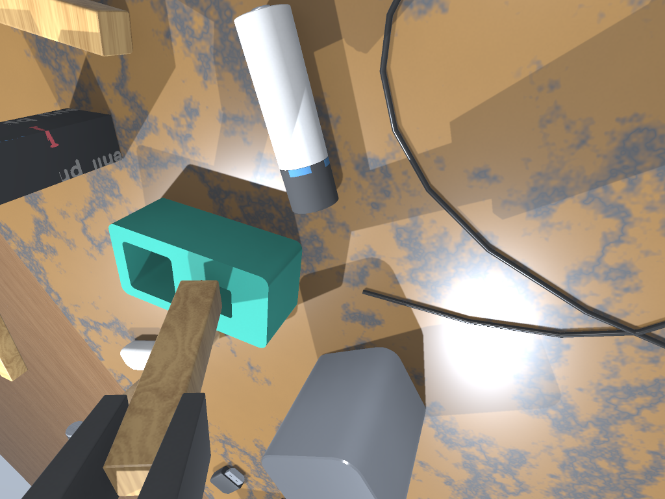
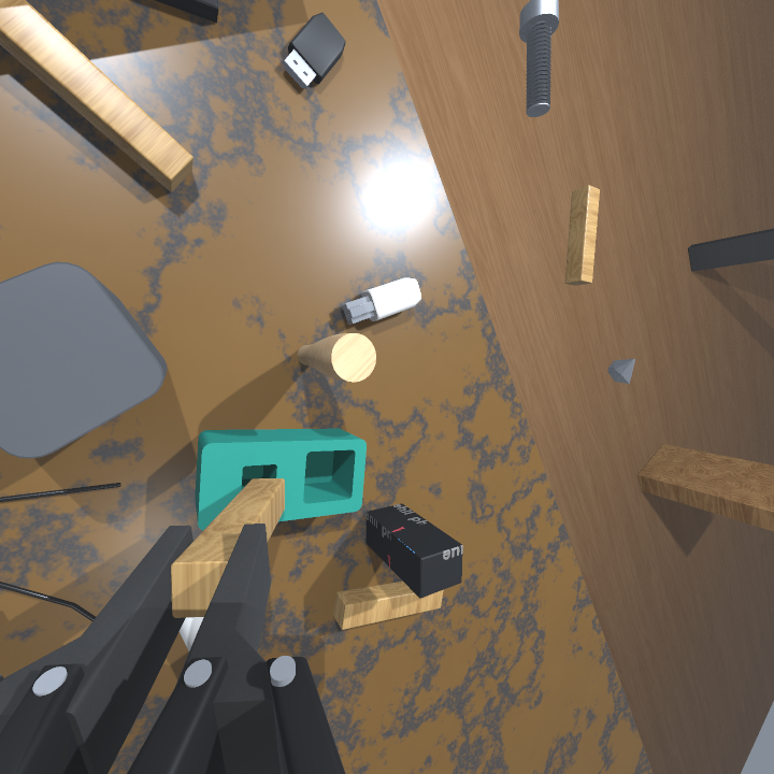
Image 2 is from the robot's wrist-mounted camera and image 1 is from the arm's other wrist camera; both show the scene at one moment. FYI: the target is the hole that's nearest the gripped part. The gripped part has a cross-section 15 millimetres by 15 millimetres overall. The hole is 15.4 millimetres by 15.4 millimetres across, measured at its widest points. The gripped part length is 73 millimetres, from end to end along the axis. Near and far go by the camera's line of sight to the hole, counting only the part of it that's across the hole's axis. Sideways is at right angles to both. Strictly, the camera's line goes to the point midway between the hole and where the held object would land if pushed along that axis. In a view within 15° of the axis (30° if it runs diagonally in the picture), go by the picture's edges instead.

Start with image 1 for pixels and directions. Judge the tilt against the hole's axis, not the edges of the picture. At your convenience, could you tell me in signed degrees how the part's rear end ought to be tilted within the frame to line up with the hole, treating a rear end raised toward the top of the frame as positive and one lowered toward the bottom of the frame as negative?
+20°
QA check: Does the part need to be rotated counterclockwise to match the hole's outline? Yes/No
No
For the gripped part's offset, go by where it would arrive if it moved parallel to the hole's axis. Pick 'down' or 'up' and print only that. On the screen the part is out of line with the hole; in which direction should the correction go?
down
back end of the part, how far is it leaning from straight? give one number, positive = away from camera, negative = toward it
-15°
